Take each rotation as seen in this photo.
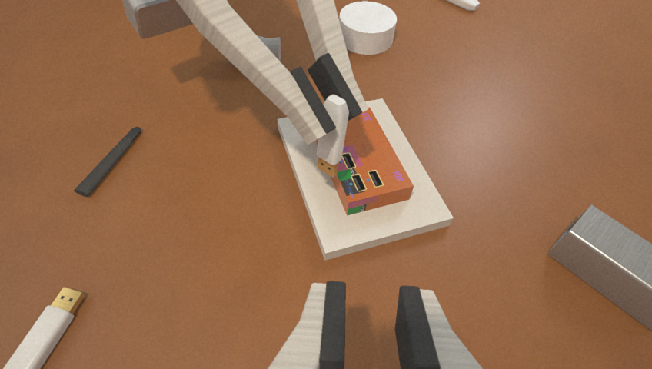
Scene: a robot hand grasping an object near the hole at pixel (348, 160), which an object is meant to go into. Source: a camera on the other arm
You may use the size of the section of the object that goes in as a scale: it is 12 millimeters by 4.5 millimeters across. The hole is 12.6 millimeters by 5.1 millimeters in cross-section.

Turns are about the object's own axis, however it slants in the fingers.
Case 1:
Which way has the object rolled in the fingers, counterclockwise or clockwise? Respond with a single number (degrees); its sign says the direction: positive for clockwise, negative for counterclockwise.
-11
